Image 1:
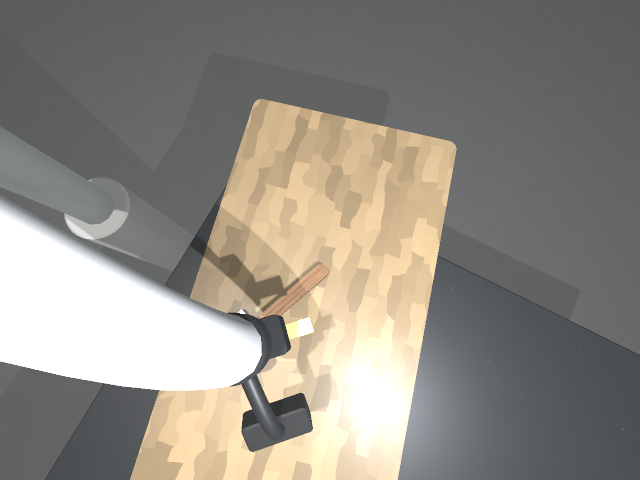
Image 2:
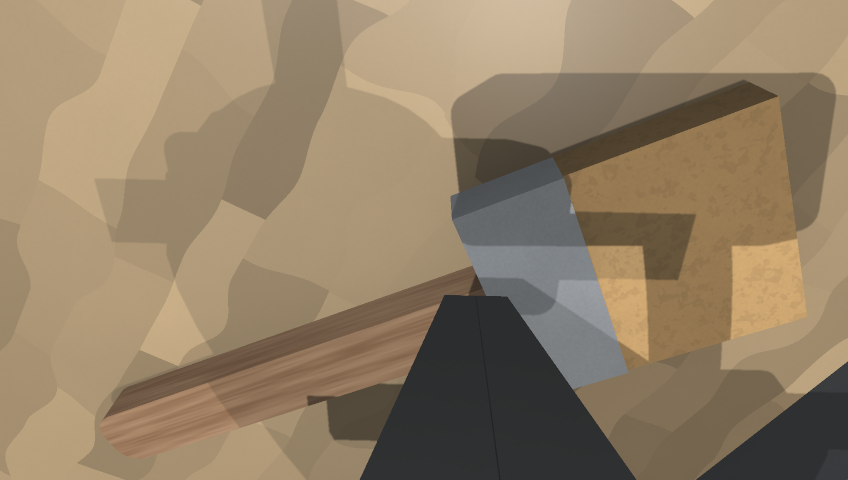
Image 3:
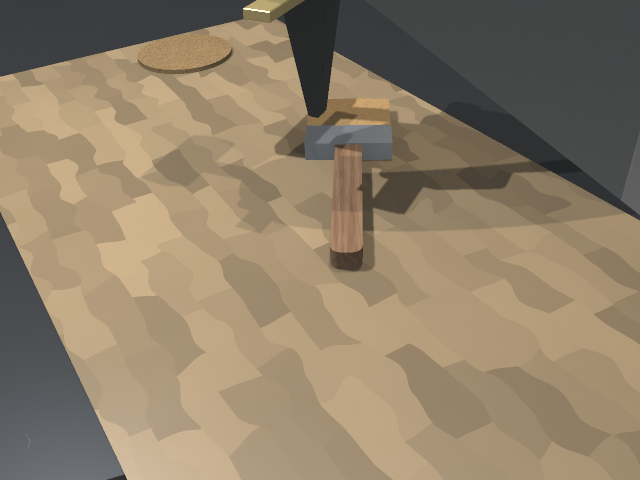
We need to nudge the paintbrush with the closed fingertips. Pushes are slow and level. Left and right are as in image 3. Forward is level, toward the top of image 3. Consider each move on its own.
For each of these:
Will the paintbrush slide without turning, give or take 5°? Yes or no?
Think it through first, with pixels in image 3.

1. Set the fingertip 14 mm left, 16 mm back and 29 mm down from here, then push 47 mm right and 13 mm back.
Center of mass: (348, 151)
Path: (298, 165) to (369, 173)
Looking along the push, its line passes 24 mm right of the center of mass.
Pushing on the right turns it counterclockwise.
Answer: No

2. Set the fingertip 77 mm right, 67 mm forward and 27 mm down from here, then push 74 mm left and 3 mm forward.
Center of mass: (348, 151)
Path: (421, 103) to (322, 104)
Looking along the push, its line passes 70 mm right of the center of mass.
Pushing on the right turns it counterclockwise.
Answer: No
